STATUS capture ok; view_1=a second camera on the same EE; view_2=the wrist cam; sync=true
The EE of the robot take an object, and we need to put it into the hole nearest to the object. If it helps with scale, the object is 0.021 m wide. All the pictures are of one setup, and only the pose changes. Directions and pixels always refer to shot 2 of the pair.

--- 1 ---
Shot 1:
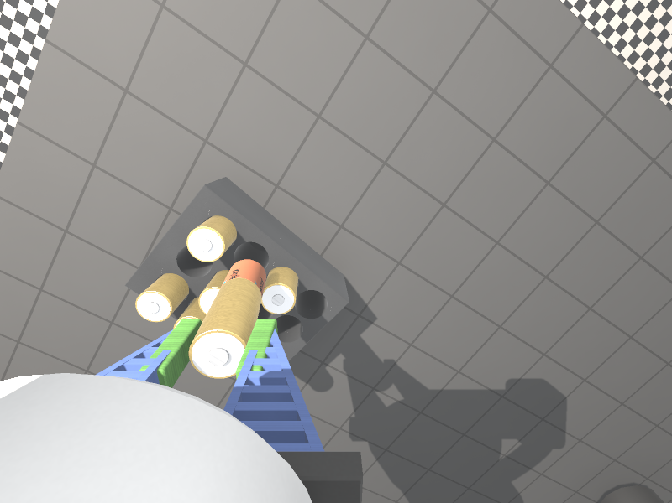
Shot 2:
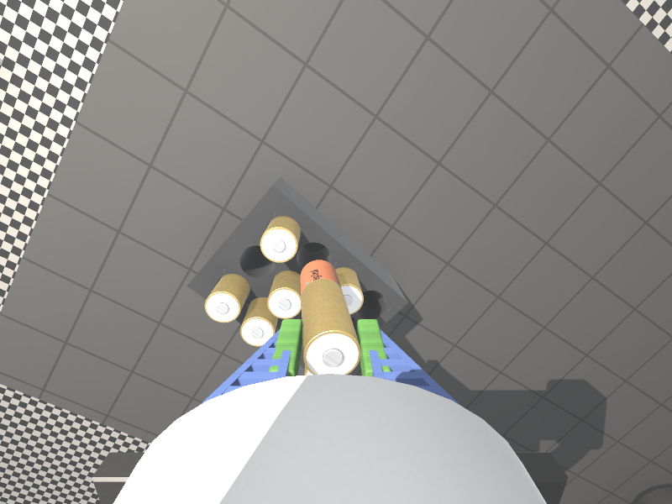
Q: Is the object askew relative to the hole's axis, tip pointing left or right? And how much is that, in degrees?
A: 3.5 deg left
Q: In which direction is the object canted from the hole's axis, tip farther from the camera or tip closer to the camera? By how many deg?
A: 0.3 deg farther
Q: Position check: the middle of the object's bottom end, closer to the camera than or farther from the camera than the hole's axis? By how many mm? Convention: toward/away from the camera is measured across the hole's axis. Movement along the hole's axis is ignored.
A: 1.4 mm farther
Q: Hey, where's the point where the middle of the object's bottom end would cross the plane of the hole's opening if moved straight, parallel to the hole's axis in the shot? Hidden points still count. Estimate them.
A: (318, 260)

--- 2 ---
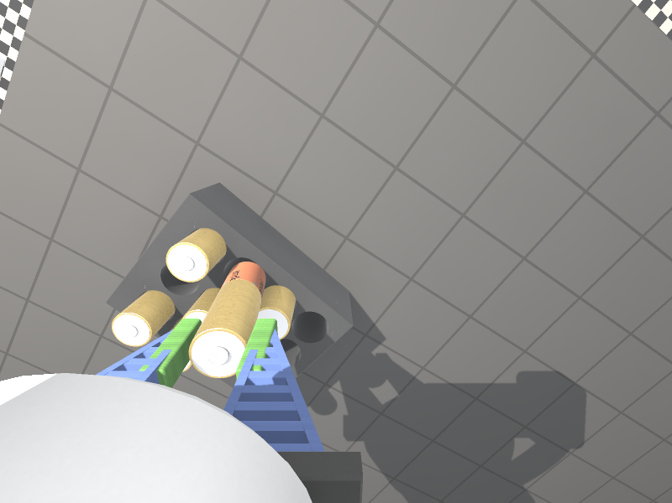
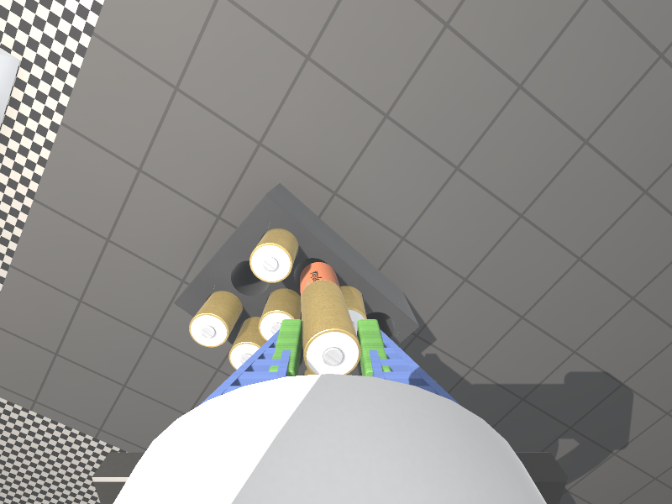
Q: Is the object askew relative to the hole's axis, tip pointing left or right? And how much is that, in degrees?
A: 6.2 deg left
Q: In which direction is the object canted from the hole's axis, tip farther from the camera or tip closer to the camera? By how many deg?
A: 2.7 deg farther
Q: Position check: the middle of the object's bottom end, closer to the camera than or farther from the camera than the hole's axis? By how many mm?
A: 0.9 mm farther
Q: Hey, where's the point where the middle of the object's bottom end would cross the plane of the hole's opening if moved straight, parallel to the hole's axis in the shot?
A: (318, 278)

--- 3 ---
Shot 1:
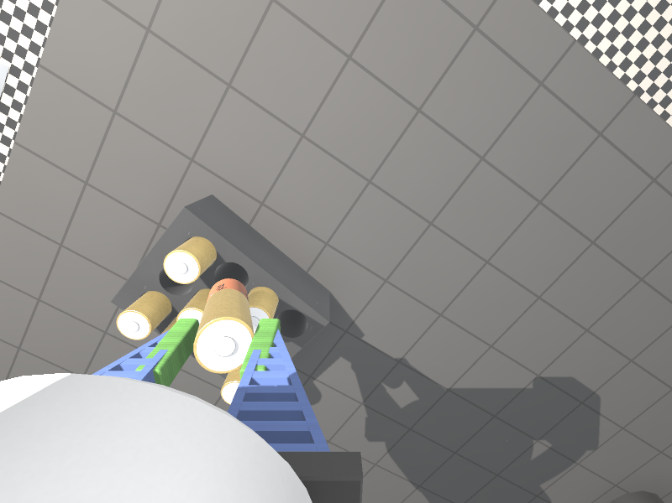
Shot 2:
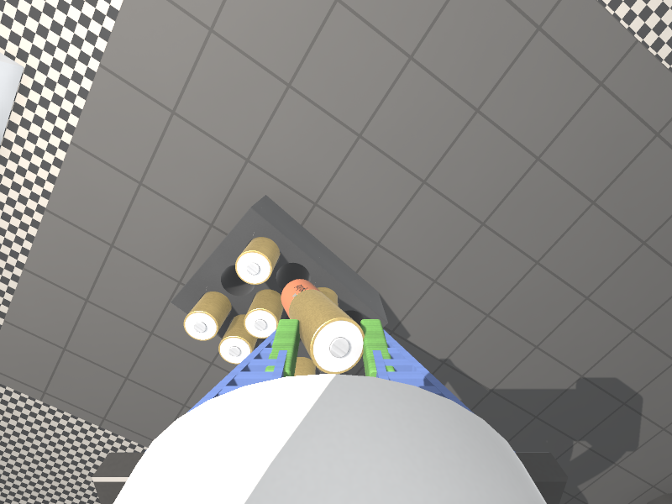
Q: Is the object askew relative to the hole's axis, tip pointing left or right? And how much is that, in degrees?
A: 13.8 deg left
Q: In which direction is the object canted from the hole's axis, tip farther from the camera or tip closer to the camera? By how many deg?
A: 16.8 deg farther
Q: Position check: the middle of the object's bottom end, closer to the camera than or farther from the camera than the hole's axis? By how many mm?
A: 2.3 mm closer
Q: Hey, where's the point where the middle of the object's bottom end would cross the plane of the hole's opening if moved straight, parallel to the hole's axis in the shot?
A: (303, 277)

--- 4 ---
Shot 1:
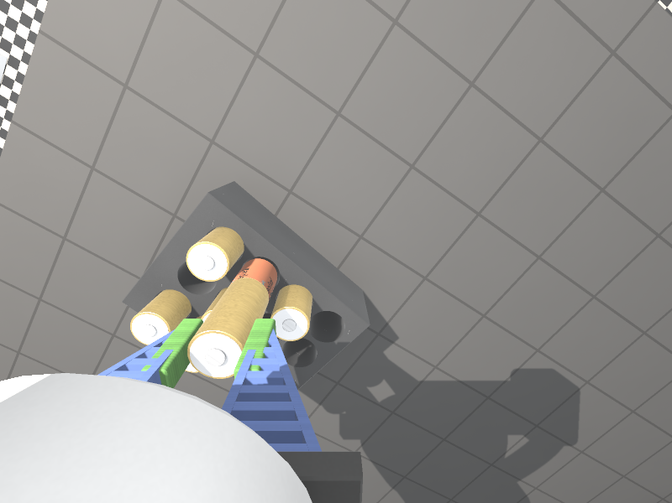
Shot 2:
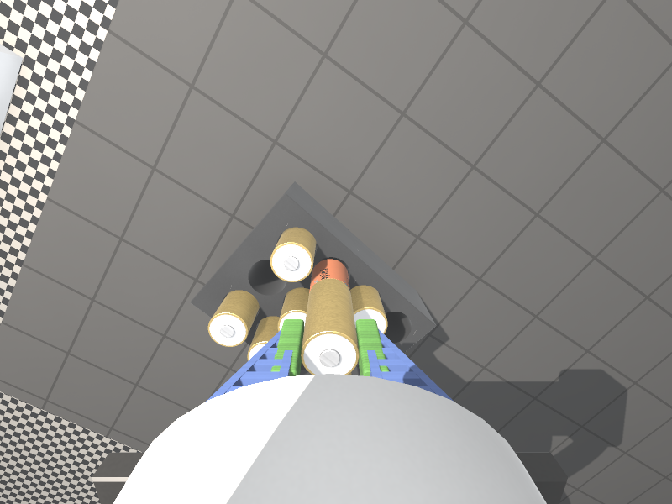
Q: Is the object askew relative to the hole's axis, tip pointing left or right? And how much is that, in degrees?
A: 0.0 deg
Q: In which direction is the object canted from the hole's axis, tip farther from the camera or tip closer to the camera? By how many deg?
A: 0.3 deg farther
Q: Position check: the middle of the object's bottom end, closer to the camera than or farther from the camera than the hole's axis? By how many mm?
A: 0.1 mm farther
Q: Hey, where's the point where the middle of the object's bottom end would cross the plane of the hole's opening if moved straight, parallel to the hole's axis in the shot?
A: (329, 275)
